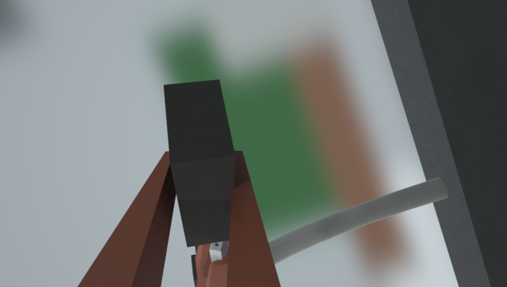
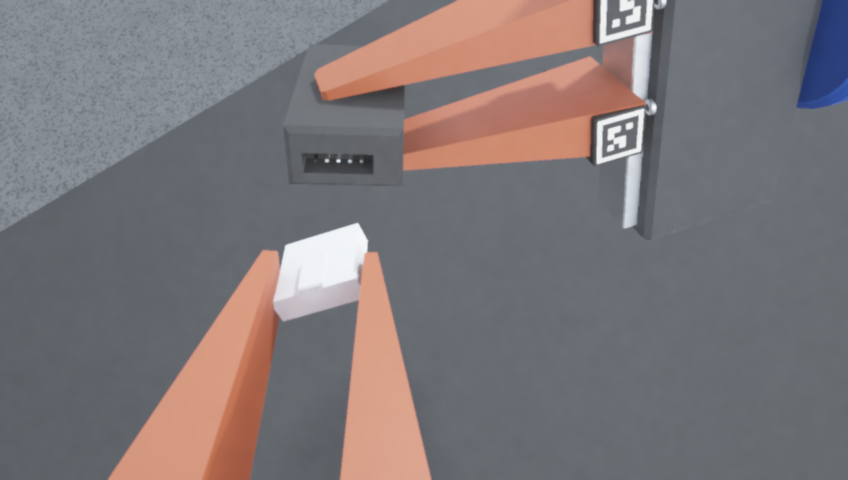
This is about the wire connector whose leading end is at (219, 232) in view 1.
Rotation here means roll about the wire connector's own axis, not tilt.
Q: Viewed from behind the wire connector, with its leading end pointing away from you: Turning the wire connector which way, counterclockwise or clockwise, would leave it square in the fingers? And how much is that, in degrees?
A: clockwise, 22 degrees
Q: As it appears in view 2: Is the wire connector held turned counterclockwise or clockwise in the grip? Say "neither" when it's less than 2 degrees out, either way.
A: counterclockwise
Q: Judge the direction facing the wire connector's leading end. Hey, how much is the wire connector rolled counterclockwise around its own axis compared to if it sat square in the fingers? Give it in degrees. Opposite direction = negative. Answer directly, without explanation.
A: -22
